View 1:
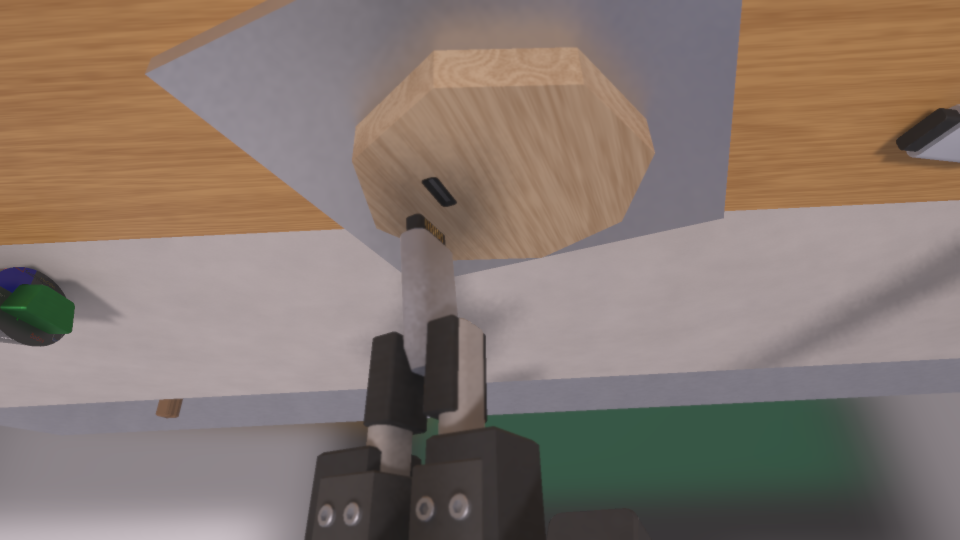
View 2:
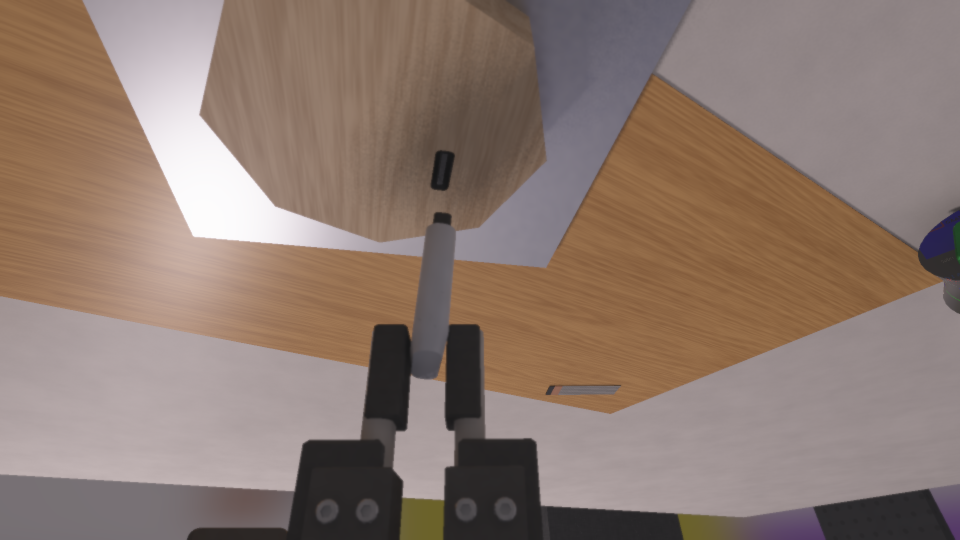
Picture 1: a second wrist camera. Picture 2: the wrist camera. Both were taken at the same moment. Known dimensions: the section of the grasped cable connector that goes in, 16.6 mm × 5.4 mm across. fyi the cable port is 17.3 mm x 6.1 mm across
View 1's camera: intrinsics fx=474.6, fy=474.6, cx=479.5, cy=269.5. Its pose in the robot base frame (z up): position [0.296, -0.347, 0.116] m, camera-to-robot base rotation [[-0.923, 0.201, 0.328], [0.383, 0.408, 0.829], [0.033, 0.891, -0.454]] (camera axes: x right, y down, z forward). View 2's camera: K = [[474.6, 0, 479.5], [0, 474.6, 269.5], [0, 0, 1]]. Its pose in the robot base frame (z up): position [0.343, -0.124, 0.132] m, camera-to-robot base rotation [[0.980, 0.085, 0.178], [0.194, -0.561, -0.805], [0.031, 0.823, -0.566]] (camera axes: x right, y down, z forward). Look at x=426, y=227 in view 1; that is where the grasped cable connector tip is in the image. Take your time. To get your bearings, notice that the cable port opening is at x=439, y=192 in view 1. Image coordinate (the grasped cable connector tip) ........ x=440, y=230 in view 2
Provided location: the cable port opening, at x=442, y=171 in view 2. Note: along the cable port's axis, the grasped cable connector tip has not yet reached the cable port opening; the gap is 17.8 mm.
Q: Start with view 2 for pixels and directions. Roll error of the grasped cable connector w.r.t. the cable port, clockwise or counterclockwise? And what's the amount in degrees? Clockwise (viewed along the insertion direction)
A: 2° counterclockwise

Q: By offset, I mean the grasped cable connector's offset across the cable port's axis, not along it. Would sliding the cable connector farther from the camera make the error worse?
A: Yes

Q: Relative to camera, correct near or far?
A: Near

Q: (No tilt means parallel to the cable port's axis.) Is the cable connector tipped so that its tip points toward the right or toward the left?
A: Its tip points toward the right.

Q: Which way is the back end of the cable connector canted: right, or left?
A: It's canted left.

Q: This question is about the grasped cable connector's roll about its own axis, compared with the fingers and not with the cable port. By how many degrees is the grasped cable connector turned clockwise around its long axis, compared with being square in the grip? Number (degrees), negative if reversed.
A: 8

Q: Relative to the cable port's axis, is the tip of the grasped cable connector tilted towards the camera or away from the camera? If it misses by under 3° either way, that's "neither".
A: neither

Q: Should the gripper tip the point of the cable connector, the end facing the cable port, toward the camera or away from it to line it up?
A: Toward the camera

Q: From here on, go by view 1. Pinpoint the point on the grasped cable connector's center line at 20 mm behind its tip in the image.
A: x=429, y=286

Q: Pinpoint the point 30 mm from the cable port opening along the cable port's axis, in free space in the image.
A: x=439, y=272

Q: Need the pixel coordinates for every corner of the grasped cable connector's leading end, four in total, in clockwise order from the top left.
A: x=403, y=217, x=419, y=211, x=446, y=236, x=431, y=241

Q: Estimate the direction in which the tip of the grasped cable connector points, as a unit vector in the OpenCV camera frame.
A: [-0.11, -0.88, 0.45]

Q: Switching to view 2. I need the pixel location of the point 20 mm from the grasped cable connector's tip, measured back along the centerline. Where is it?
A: x=434, y=282

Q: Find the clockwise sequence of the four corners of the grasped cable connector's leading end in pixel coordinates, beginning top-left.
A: x=434, y=210, x=452, y=213, x=446, y=248, x=429, y=245

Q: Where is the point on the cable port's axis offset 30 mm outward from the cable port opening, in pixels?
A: x=440, y=246

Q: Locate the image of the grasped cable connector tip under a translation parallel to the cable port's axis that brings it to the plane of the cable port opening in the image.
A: x=441, y=188

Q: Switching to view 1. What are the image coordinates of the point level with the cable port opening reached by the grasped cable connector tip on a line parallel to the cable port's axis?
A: x=427, y=180

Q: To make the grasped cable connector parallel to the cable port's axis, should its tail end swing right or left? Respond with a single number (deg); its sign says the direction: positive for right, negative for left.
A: -4

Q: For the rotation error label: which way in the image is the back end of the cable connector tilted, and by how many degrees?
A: Right, 4°
